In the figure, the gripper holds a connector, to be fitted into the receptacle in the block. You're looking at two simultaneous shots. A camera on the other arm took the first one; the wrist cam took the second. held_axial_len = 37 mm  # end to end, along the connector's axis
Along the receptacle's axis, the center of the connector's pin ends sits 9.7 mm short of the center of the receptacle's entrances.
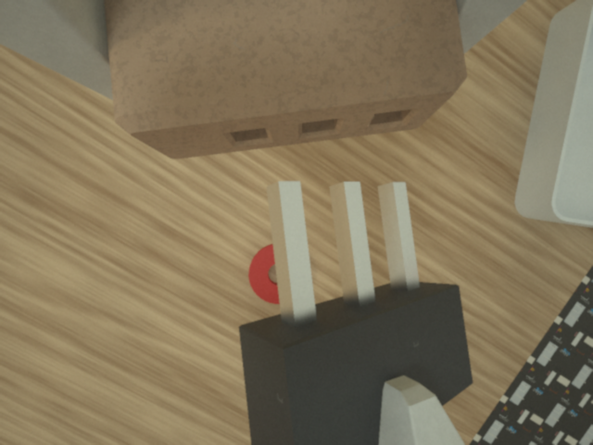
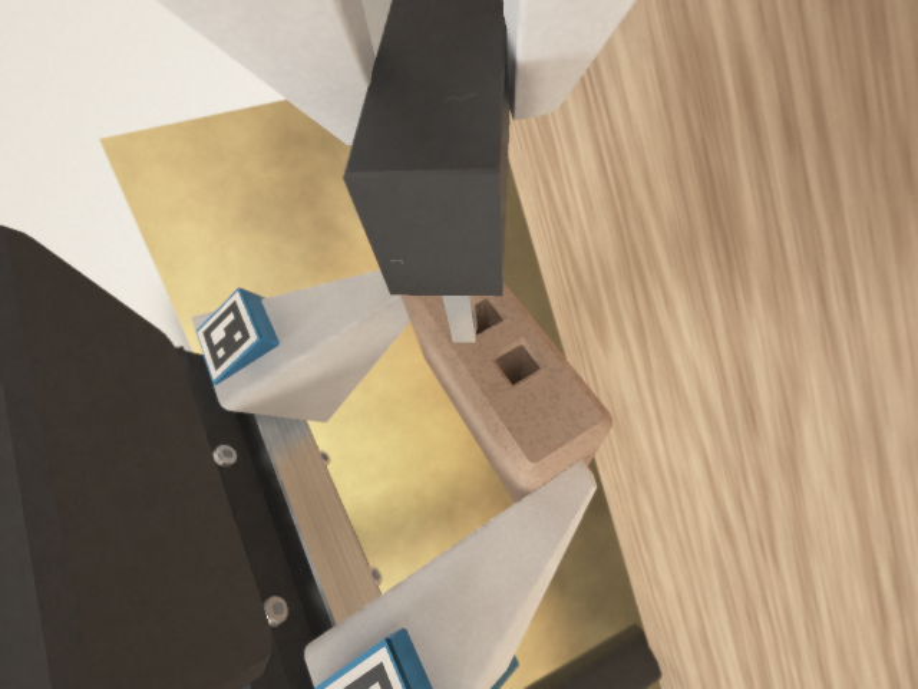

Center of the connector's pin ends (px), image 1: x=344, y=184
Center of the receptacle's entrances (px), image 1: x=320, y=129
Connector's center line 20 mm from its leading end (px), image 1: x=359, y=304
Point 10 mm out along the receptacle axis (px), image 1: x=327, y=187
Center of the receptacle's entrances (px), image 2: x=481, y=314
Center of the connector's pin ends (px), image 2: x=470, y=271
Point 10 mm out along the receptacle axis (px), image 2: x=478, y=282
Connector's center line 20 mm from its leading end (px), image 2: x=458, y=180
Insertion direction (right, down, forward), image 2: [0.10, 0.47, 0.88]
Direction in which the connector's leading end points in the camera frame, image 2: [0.10, 0.47, 0.88]
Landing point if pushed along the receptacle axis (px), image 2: x=474, y=302
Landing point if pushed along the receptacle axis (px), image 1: x=337, y=127
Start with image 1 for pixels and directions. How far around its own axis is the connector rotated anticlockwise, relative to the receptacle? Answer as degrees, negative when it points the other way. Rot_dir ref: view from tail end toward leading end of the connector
-35
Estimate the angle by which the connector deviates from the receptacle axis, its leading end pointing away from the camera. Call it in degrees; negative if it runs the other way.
0
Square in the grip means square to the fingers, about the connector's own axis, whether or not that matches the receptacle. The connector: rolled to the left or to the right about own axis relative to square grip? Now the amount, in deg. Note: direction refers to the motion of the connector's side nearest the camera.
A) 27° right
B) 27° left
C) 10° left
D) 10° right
D
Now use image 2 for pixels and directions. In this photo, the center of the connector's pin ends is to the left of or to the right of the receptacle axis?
Left
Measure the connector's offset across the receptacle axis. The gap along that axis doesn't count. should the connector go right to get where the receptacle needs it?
yes
